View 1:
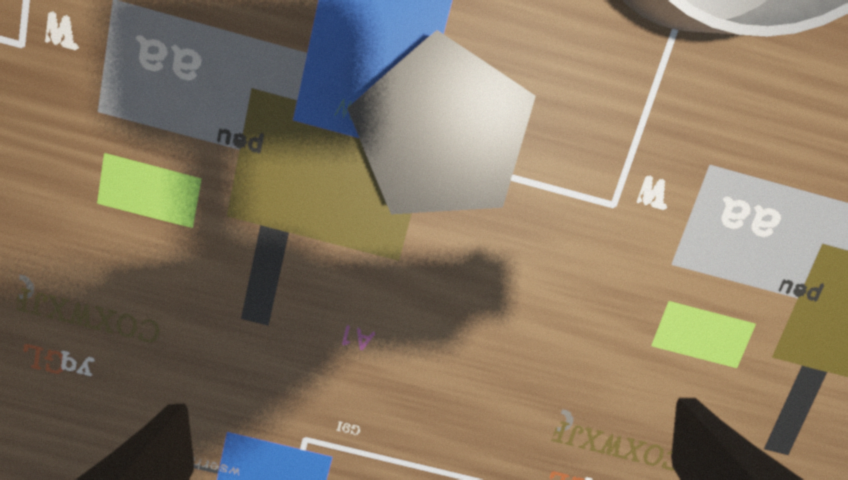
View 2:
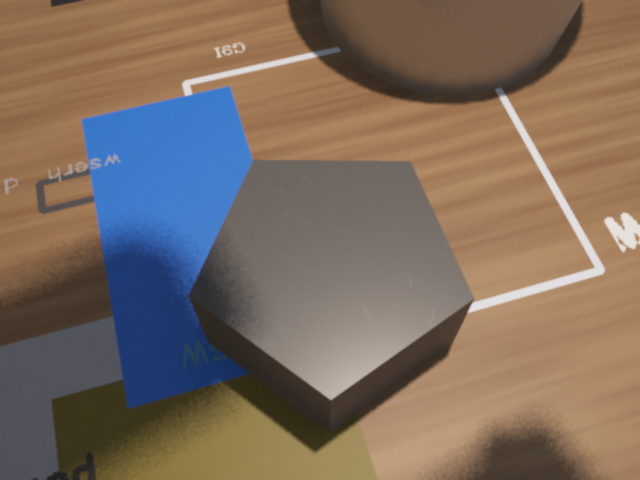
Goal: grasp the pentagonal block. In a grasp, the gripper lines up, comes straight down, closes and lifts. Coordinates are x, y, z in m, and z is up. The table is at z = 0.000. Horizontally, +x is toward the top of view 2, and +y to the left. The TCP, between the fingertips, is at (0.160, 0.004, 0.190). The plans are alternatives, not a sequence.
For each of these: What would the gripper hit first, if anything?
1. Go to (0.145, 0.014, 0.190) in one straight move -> Nothing
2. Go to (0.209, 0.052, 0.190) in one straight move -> Nothing
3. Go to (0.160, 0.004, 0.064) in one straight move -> Nothing
